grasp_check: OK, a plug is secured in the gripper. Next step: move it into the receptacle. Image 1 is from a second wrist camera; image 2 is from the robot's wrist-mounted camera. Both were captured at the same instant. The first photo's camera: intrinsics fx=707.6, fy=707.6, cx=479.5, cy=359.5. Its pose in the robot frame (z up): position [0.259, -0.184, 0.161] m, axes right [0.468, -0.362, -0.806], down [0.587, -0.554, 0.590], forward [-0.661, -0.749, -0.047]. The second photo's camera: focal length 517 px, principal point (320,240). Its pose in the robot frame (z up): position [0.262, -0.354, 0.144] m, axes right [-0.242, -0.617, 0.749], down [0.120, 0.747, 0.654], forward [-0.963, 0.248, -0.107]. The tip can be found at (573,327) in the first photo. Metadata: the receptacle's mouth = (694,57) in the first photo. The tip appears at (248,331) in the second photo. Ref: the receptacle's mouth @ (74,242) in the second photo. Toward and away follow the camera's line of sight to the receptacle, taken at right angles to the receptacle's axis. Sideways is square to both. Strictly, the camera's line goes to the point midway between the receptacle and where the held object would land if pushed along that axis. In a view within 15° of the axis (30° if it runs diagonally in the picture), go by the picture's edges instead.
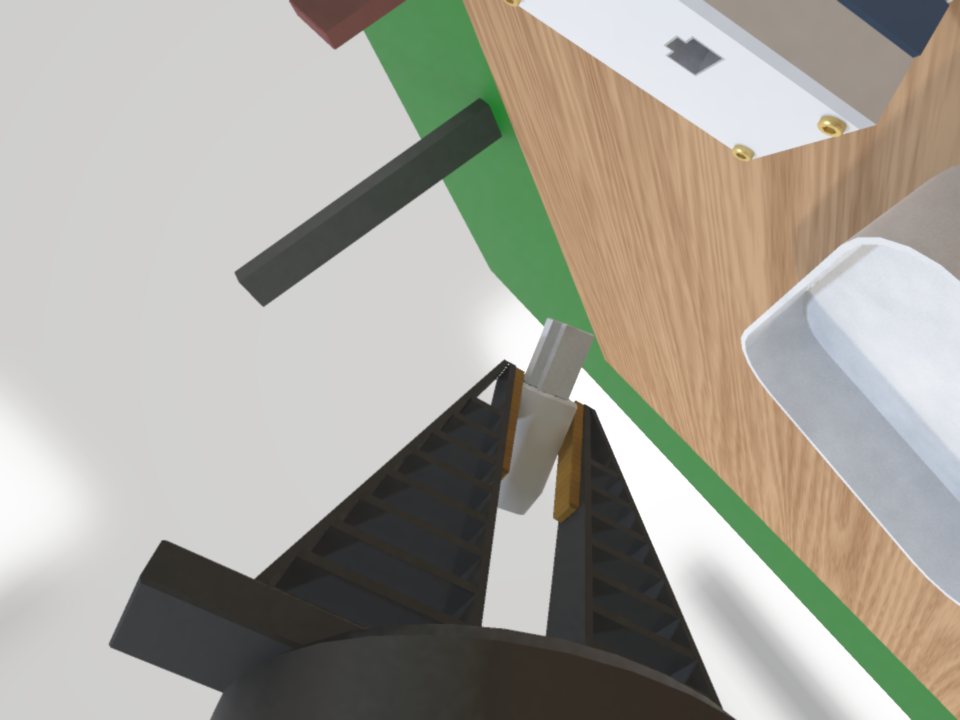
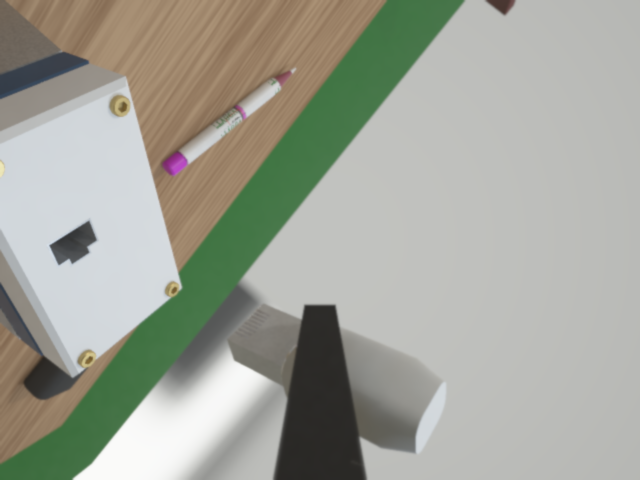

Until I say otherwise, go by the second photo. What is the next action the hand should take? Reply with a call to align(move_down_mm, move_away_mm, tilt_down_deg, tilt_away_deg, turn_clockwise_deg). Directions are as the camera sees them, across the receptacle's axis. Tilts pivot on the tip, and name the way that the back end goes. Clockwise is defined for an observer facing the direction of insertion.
align(2.9, 5.4, 4, 7, 0)
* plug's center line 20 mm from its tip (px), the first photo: (538,411)
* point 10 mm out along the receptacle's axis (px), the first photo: (670,98)
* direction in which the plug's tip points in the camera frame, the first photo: [0.37, -0.93, -0.07]
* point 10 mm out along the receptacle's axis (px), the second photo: (97,256)
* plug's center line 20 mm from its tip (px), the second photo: (326,368)
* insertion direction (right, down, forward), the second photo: [-0.82, -0.37, 0.43]
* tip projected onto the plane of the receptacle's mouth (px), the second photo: (66,225)
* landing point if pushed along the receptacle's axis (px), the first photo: (716,73)
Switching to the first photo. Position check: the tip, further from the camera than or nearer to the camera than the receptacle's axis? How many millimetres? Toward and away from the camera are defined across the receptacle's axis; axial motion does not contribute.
further, 1.7 mm
